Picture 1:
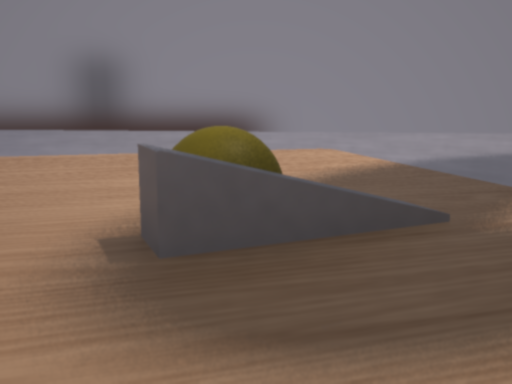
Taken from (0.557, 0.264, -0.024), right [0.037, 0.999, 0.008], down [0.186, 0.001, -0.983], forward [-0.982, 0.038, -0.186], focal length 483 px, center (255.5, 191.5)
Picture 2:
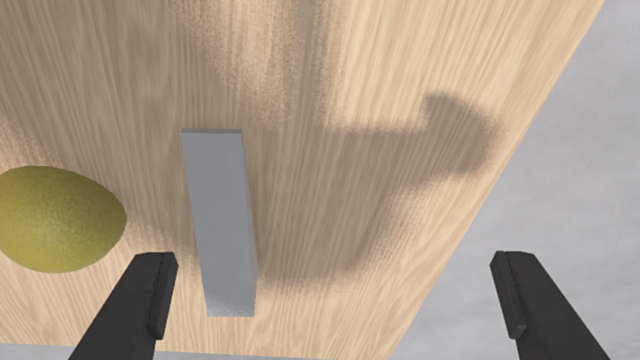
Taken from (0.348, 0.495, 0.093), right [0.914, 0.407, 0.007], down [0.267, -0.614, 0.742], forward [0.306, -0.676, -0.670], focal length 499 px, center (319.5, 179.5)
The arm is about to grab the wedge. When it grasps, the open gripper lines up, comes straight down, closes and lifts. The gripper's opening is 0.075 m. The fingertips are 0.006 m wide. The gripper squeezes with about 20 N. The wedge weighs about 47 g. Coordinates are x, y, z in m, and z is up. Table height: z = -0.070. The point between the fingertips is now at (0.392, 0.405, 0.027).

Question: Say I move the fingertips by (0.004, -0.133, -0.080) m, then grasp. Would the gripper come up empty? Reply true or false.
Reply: false
